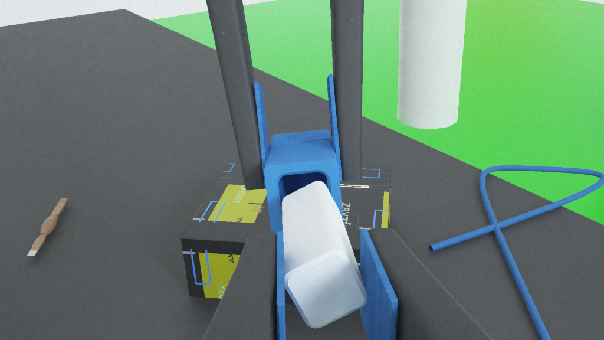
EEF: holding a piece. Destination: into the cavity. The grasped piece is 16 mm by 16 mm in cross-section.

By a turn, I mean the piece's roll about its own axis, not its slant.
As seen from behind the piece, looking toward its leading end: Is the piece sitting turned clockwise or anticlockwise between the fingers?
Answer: Anticlockwise
